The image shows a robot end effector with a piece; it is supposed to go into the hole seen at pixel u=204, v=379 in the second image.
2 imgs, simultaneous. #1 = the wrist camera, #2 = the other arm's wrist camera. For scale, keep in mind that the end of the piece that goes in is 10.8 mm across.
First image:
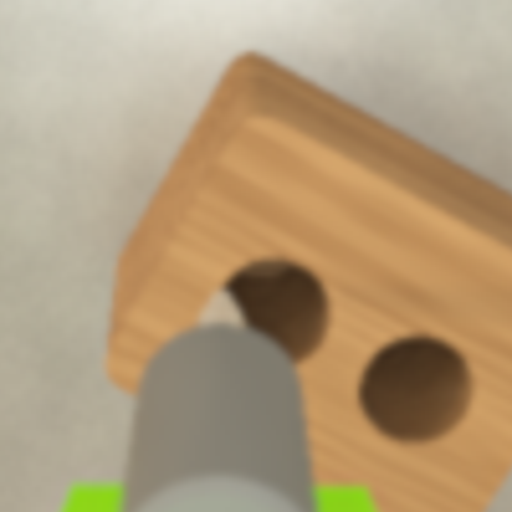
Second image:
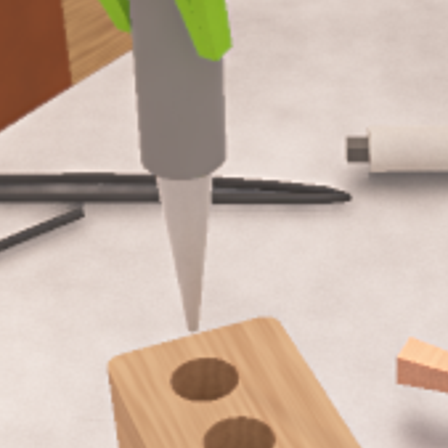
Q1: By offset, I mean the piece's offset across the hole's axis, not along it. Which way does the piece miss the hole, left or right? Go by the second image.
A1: left
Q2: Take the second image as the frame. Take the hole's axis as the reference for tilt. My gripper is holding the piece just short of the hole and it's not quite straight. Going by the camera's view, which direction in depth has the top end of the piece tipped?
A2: Away from the camera
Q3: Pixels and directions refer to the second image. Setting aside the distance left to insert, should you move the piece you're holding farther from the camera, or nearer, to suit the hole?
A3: Nearer
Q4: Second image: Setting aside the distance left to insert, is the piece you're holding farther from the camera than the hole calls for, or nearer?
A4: Farther
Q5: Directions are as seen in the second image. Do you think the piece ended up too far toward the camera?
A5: No
